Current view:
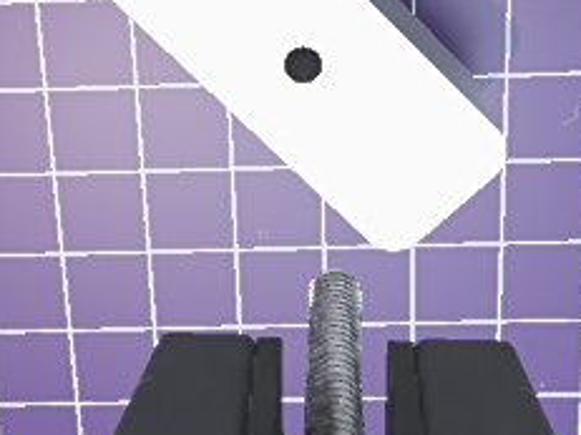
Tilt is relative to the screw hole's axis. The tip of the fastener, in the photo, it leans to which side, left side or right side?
right
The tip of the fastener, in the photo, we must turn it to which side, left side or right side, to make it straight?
left
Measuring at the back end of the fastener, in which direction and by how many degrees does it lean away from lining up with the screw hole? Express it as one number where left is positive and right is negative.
+3°
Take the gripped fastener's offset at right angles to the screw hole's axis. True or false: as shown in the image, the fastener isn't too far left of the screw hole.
True
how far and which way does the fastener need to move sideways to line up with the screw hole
2.3 mm left
